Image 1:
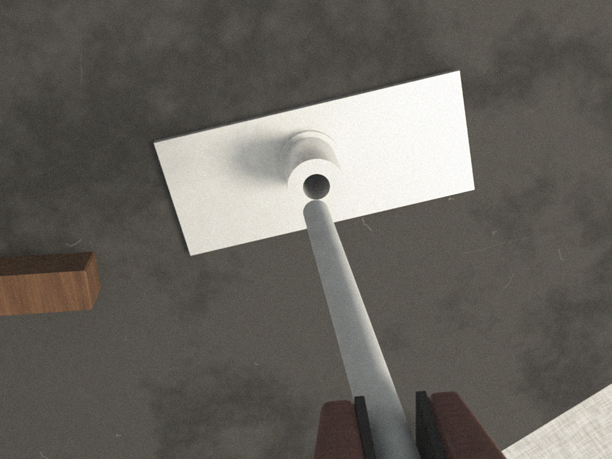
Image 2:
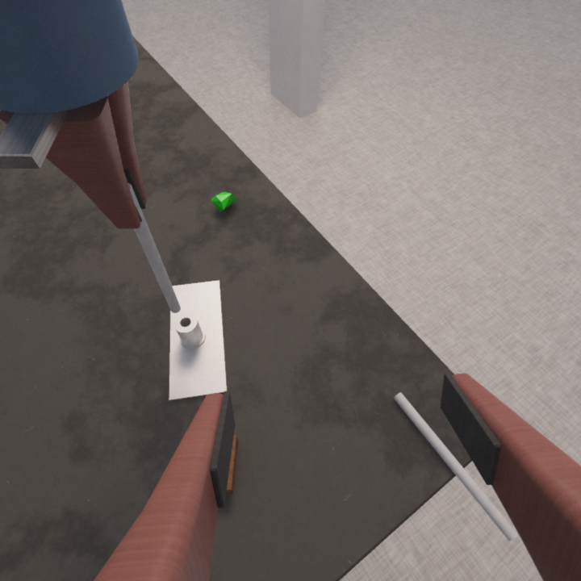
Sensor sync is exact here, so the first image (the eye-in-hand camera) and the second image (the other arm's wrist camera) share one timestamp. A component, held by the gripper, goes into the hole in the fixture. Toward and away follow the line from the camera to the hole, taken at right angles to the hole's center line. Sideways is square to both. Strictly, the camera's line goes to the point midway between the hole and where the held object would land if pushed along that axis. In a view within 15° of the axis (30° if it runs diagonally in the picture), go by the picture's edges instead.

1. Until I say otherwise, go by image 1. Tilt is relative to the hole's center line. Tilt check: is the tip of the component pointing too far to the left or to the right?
left
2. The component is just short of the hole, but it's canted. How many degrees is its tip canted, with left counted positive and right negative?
+2°
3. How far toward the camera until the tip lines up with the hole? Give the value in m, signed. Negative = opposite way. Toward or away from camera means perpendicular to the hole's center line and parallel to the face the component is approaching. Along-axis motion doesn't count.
-0.0020
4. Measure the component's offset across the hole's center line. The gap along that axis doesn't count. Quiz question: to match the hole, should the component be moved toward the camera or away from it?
Away from it
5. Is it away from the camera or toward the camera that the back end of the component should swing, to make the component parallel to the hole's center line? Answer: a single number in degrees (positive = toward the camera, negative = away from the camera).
1
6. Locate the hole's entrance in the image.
(316, 186)
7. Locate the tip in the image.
(315, 211)
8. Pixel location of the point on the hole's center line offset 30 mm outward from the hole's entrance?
(324, 219)
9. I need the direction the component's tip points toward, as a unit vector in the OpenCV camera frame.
[-0.11, -0.40, 0.91]
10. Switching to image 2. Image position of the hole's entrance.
(185, 322)
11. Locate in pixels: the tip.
(175, 309)
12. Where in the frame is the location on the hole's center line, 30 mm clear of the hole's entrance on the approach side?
(177, 304)
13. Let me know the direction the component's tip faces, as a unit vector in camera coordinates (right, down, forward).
[-0.02, 0.58, 0.82]
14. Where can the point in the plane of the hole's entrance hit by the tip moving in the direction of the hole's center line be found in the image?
(183, 324)
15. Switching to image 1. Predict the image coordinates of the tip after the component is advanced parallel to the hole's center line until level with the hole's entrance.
(309, 183)
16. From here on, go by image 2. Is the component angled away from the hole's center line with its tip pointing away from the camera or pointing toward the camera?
Toward
